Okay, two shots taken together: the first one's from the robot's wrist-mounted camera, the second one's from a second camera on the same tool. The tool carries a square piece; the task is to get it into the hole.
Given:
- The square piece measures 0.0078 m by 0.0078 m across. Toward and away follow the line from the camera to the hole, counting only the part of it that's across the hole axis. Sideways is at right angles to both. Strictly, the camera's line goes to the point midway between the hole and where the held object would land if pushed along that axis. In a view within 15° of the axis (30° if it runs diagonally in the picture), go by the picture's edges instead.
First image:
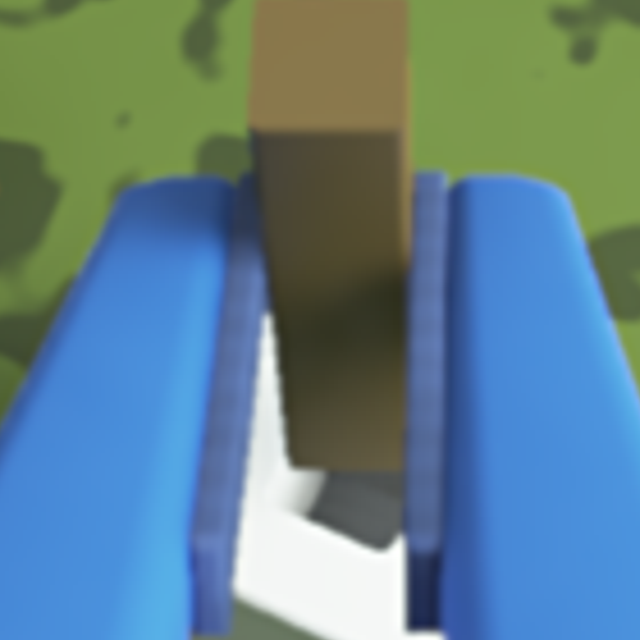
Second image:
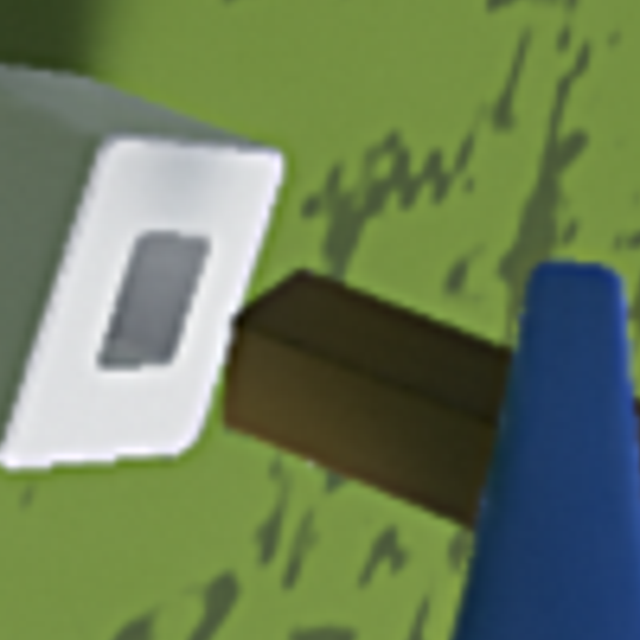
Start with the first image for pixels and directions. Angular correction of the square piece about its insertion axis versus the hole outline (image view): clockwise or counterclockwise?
clockwise
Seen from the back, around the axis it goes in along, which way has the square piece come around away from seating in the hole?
Counterclockwise
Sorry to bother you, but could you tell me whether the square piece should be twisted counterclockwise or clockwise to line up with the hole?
Clockwise
